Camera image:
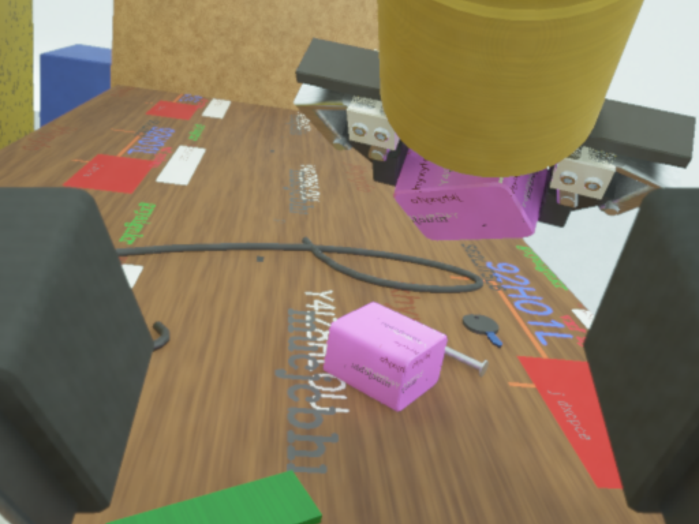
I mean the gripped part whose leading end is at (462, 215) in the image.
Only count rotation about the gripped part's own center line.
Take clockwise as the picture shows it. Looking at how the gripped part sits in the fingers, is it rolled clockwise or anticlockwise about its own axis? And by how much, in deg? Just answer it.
Anticlockwise, 28.5°

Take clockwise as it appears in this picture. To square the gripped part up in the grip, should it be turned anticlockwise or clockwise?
Clockwise

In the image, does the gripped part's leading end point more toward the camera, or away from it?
Toward

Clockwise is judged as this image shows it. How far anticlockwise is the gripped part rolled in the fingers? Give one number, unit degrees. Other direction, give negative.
+28.5
